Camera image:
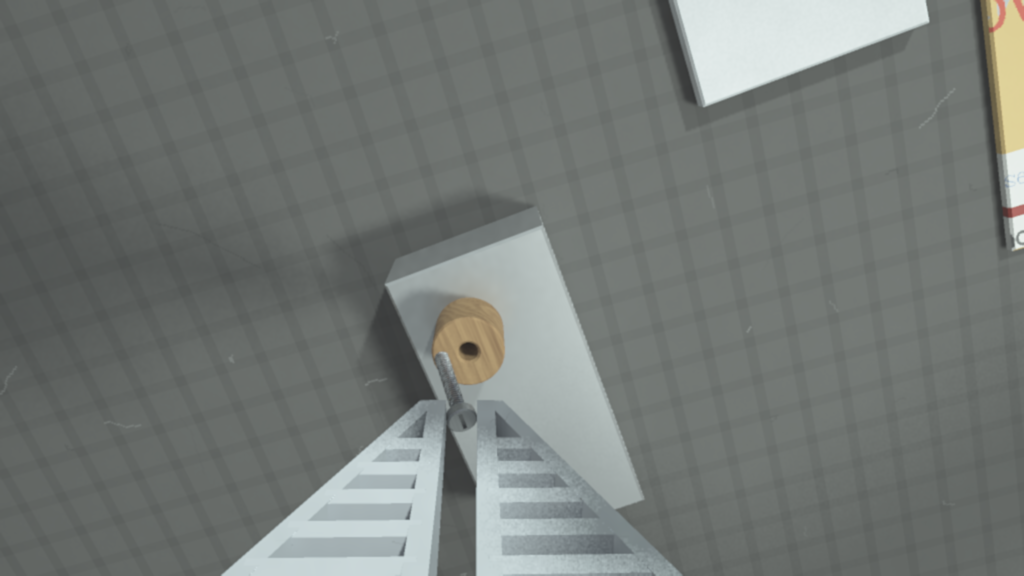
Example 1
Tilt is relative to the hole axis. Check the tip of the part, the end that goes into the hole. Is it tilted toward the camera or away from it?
Toward the camera

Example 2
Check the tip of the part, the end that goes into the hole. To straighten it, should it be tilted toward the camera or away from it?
Away from it

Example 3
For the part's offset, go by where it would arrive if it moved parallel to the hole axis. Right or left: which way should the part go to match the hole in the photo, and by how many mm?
Right, 6 mm

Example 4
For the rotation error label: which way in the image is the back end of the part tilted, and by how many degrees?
Right, 16°
